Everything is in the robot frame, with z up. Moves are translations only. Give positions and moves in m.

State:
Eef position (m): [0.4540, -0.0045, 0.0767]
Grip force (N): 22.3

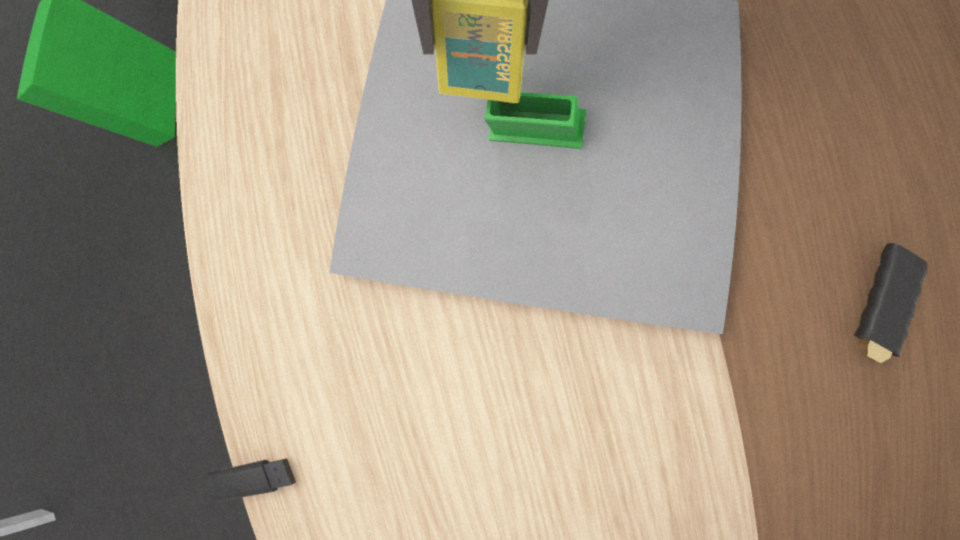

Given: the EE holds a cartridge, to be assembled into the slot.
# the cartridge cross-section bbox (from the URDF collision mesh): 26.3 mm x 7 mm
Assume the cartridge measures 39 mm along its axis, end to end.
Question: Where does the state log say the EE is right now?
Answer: [0.4540, -0.0045, 0.0767]
